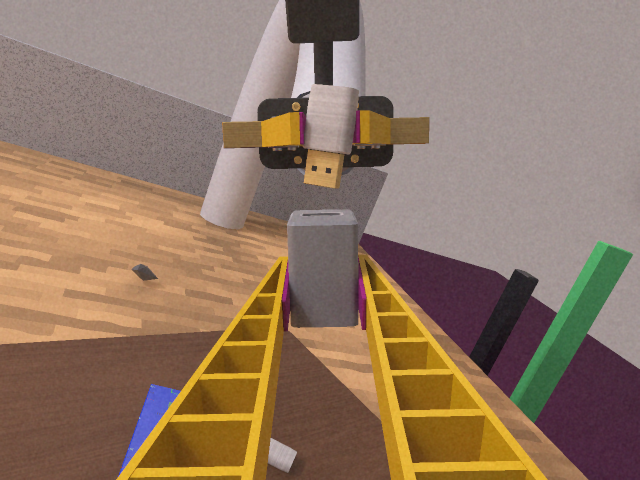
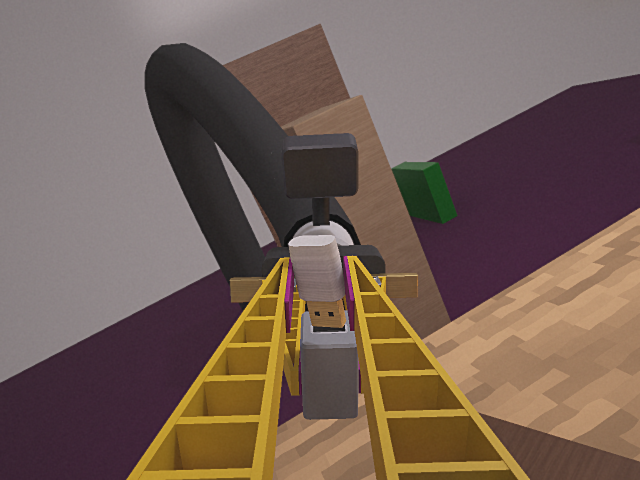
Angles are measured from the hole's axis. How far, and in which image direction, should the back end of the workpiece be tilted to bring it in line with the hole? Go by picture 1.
9.3° to the left

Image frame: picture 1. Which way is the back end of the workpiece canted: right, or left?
It's canted right.

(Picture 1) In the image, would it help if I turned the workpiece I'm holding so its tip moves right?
Yes

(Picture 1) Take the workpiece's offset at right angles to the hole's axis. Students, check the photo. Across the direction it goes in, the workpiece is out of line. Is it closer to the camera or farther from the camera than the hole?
Farther
